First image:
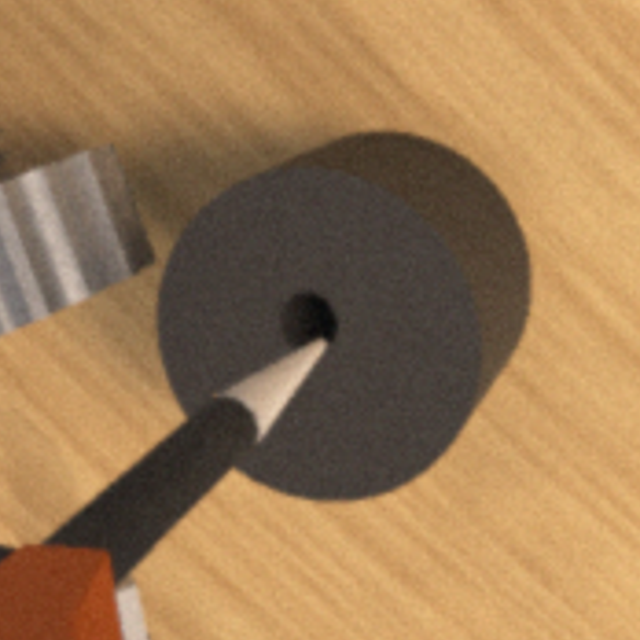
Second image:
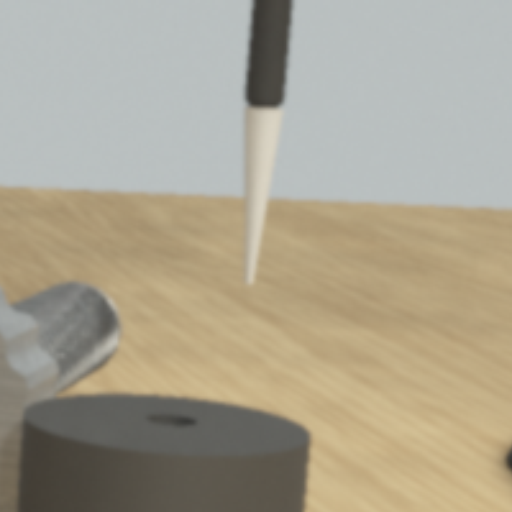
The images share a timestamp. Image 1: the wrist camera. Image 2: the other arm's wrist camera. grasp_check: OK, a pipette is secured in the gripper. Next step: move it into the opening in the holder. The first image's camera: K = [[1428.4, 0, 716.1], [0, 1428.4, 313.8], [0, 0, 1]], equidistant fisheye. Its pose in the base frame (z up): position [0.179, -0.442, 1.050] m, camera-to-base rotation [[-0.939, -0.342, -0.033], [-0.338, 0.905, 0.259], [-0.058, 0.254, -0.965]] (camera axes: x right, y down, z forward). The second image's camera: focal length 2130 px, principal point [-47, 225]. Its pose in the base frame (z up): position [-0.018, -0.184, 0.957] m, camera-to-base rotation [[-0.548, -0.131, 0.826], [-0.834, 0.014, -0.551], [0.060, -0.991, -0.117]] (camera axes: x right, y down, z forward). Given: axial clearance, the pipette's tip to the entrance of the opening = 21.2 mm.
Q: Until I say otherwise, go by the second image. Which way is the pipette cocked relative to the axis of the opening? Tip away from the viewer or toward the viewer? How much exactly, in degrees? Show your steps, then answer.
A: If it were straight, the pipette would be seen about 82° from end-on
It's seen about 82° from end-on
Its back end leans 82 - 82 = 0°
Answer: 0 degrees
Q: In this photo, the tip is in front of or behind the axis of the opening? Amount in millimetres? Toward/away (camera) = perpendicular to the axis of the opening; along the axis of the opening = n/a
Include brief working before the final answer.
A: The second image: tip at [248, 283], opening at [171, 420]
The first image: tip at [320, 344], opening at [308, 322]
Let g be the gap along the axis, d the offset away from the second image's camera, and s the offset to the right in the second image
s ≈ 9.6 mm
In the second image it looks 20.5 mm out along the axis: 0.98 g + 0.2 d = 20.5
In the first image it looks 2.6 mm across the axis (down is positive): -0.99 d + 0.13 s = 2.6
Solving: g = 21.2 mm, d = -1.4 mm
Answer: In front, 1.4 mm
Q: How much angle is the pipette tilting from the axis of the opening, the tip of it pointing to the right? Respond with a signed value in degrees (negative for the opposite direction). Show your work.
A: Tip at [248, 283]
30 mm back along its center line: [266, 75]
If it were straight, that would be at [264, 75]
The difference has a component of 1.7 px to the right
At about 7.09 px/mm, that's 1.7 / 7.09 = 0.2 mm
Its back end leans asin(0.2 / 30) = 0° that way
Answer: 0
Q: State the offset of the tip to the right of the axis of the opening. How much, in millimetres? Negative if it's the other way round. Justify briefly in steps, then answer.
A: Tip at [248, 283], opening at [171, 420]
Gap along the axis ≈ 21.2 mm
Pushed straight in, it lands at [237, 427]
Its miss has a component of 66.6 px to the right
Scale that way ≈ 6.91 px/mm
Offset = 66.6 / 6.91 = 9.6 mm
Answer: +9.6
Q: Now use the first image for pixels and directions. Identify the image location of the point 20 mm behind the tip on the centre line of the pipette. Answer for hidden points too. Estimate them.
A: [253, 404]
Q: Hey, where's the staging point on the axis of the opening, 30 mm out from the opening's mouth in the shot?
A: [212, 400]
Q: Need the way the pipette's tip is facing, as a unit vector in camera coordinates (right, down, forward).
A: [0.05, -0.25, 0.97]
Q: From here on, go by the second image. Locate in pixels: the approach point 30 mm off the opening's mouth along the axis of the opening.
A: [186, 216]
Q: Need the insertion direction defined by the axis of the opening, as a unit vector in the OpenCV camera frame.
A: [-0.06, 0.99, 0.12]
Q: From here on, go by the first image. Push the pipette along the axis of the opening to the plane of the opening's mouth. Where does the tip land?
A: [378, 294]
